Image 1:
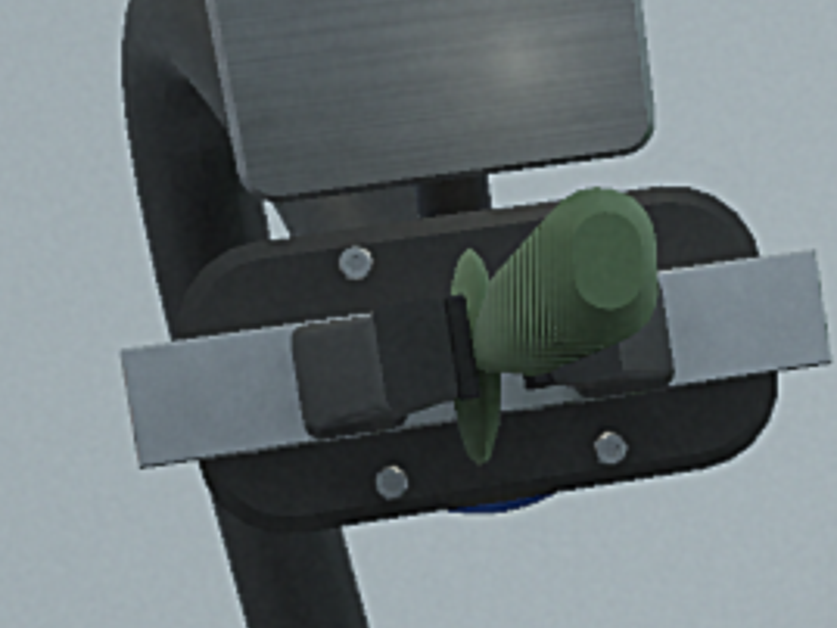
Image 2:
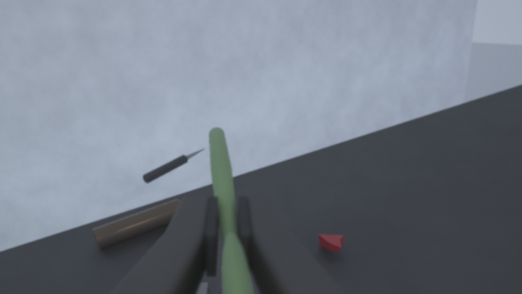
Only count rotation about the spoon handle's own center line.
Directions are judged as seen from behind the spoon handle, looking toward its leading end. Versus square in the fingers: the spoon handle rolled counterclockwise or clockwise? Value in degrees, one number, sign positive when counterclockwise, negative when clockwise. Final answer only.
6
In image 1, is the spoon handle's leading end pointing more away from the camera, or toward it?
toward
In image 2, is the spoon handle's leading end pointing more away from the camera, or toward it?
away
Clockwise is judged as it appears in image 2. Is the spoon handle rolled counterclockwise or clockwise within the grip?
counterclockwise
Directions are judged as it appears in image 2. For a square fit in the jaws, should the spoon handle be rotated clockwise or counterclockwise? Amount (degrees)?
clockwise, 6 deg
